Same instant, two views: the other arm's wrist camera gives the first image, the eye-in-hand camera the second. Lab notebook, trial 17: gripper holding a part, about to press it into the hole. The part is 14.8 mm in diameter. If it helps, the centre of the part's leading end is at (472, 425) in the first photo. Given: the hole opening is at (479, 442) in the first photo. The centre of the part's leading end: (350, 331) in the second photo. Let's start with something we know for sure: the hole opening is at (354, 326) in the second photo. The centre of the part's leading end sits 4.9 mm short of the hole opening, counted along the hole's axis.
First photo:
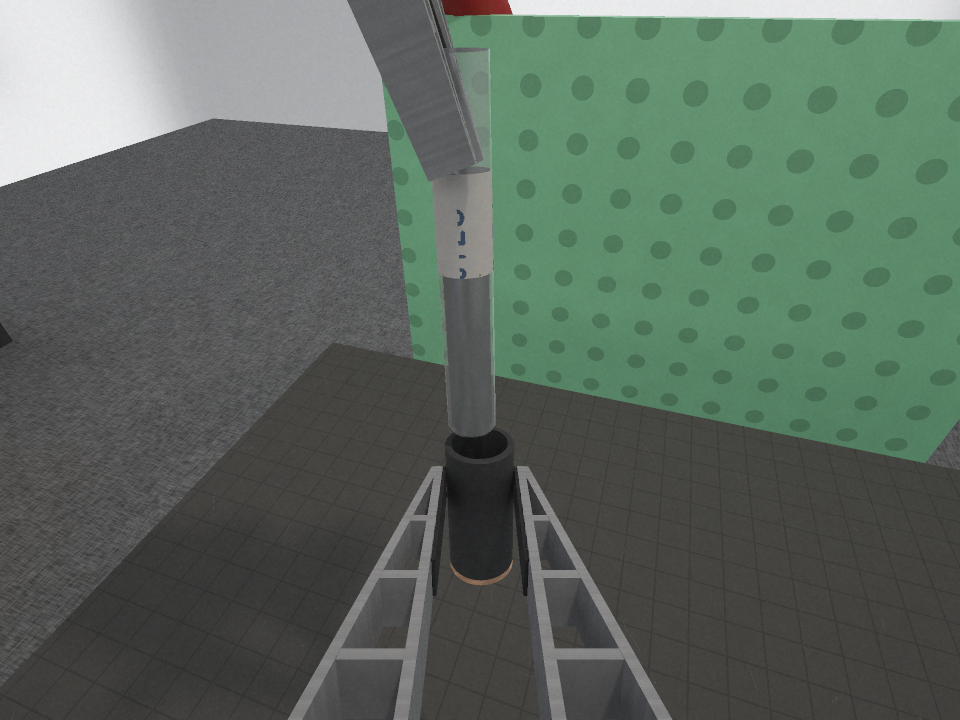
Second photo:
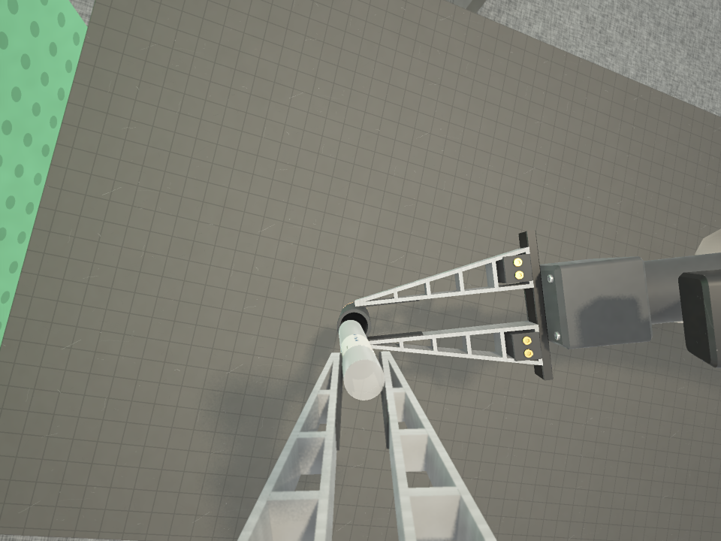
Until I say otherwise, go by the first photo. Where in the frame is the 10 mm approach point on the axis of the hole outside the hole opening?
(479, 414)
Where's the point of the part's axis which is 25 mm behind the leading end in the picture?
(469, 354)
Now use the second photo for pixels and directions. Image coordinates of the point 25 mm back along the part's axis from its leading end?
(352, 339)
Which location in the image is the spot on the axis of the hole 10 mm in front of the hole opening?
(353, 328)
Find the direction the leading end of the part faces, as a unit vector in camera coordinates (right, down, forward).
[-0.08, -0.01, 1.00]
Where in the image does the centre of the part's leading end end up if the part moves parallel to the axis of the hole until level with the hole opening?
(350, 330)
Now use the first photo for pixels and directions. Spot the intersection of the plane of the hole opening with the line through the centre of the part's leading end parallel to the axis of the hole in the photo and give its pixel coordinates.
(472, 438)
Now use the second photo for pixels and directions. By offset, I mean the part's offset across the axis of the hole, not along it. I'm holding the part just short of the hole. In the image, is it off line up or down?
down
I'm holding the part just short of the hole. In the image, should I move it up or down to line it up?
up
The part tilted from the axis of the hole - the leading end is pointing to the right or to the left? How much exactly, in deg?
4.0° left
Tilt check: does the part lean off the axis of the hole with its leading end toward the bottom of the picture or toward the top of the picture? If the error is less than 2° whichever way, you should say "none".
none
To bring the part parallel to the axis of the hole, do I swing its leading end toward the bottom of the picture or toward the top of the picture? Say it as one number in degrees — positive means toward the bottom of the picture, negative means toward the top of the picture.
0.3
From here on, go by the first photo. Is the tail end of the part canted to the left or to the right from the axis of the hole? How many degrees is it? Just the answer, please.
0.9° left
